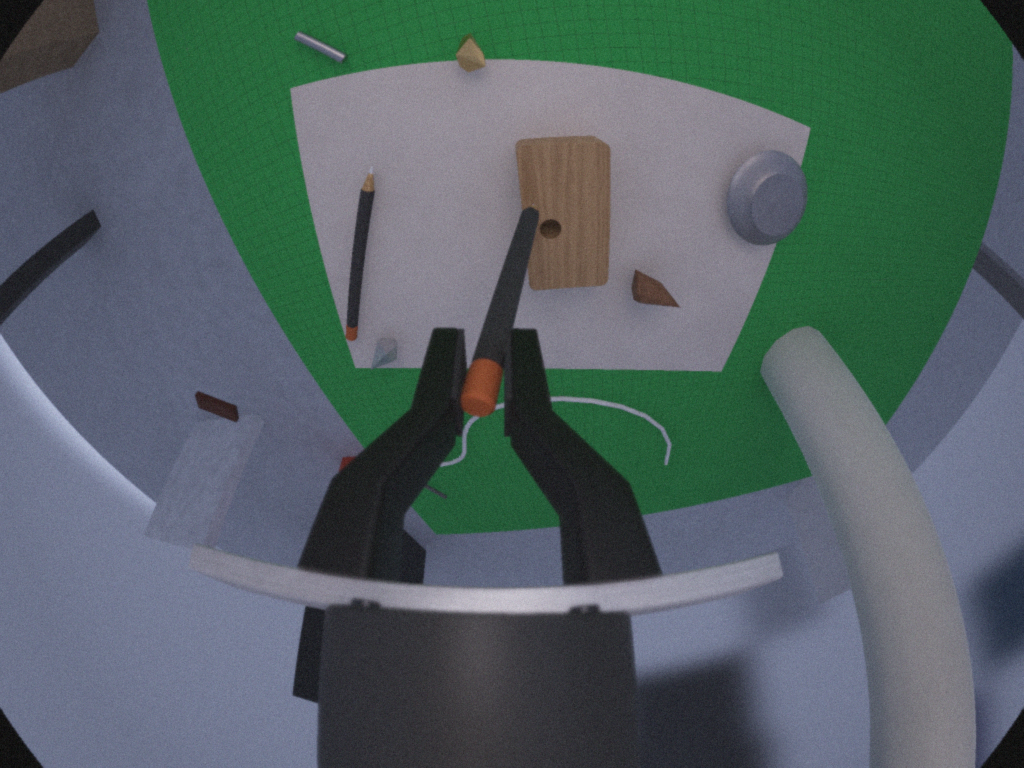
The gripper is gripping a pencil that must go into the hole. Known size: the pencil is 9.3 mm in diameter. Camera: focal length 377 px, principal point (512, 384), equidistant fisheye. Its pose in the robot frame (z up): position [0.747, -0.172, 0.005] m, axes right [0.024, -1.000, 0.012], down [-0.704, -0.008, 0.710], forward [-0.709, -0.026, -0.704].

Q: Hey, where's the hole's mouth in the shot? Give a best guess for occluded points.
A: (550, 229)

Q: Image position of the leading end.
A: (533, 204)

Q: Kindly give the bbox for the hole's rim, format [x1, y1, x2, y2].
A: [539, 219, 561, 238]

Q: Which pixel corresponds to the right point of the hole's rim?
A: (561, 226)

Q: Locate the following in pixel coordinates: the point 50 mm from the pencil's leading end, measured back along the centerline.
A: (521, 247)

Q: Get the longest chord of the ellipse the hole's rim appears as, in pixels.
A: 22 px

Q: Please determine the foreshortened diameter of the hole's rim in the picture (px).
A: 20 px

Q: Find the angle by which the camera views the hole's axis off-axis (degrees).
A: 22.5°

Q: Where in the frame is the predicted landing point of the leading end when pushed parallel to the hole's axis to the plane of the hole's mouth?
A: (533, 202)

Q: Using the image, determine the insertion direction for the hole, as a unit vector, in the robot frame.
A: [0.00, 0.00, -1.00]

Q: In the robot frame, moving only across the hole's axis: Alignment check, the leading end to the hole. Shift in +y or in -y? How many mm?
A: -y, 10 mm

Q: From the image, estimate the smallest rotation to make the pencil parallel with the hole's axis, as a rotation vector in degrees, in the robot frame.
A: [9, 3, 0]

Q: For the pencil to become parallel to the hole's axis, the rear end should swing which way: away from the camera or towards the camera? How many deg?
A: towards, 0.5°

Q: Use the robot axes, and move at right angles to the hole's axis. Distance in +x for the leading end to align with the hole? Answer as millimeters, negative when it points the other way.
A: -15

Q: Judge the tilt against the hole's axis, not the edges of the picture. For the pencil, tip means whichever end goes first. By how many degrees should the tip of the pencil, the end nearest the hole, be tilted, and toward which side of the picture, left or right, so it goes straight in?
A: 9.7° to the left

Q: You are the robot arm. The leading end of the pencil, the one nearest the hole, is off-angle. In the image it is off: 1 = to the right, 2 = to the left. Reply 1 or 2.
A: 1

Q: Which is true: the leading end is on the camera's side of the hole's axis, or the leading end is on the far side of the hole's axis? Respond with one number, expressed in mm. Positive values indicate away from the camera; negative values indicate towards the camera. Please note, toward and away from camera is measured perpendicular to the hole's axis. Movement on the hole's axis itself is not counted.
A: -18

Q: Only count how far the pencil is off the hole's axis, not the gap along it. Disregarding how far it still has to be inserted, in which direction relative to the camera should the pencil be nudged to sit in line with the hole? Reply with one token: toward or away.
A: away

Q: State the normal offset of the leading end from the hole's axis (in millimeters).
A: 19 mm
